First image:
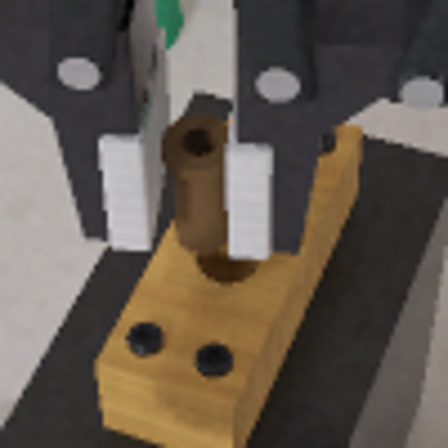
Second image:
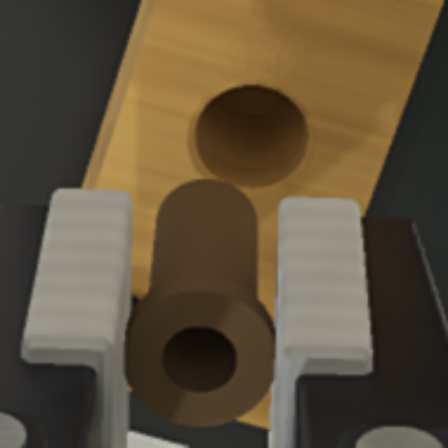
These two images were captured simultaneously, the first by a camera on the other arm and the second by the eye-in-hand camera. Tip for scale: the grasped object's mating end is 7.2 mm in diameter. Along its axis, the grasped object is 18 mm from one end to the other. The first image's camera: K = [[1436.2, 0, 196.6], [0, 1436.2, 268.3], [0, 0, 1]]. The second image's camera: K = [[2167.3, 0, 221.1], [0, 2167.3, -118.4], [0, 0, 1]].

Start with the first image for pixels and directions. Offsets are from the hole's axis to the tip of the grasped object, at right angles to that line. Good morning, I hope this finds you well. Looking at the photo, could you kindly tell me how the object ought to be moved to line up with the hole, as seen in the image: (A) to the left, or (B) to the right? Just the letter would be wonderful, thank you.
B
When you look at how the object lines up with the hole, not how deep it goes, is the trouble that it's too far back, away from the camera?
No
